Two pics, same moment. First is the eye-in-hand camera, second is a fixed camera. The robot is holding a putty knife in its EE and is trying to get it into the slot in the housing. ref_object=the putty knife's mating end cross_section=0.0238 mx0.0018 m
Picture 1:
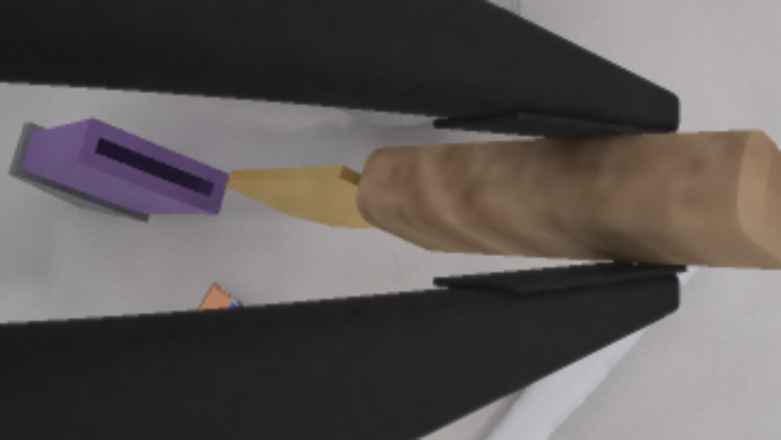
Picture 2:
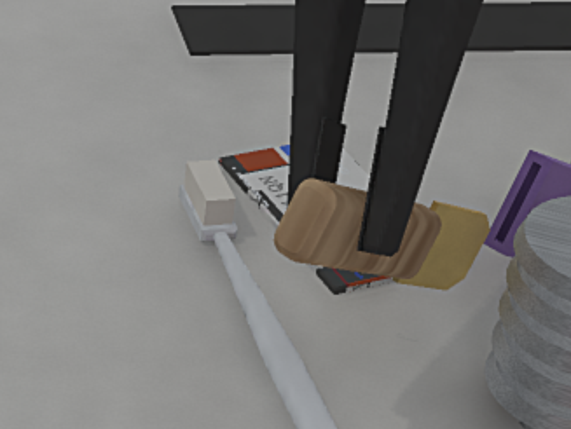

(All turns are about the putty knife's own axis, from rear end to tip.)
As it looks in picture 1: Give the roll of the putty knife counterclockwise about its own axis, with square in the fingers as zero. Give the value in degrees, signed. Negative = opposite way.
-20

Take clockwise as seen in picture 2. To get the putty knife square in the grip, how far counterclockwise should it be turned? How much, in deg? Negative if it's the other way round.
20

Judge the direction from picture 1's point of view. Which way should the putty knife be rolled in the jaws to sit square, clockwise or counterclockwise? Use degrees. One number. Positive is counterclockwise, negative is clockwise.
20

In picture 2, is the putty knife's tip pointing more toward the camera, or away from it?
Away

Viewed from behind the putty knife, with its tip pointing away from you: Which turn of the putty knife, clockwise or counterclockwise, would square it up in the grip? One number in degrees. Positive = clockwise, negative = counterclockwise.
-20
